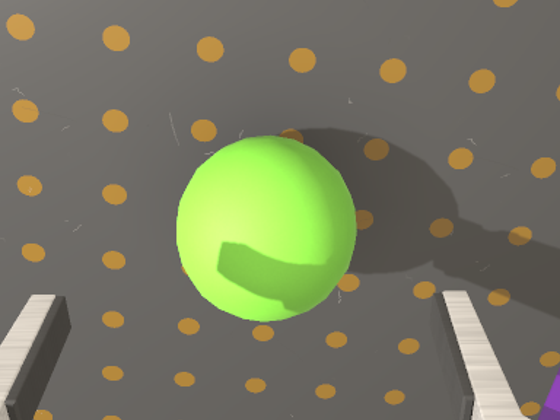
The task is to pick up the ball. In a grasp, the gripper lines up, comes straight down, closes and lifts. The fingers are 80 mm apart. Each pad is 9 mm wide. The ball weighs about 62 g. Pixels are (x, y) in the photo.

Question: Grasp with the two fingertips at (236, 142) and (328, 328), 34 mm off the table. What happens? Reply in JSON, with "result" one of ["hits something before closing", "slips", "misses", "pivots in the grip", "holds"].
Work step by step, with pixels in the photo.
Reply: Way in: clear.
The fingers overlap it by 25 mm from their tips.
Width at the pads: 56 mm
Once gripped, the pads press on it about 10° from head-on.
Weight: about 62 g
Center of mass: (267, 225), 5 mm horizontally from the middle of where it's gripped
The pads can hold that.
Answer: {"result": "holds"}
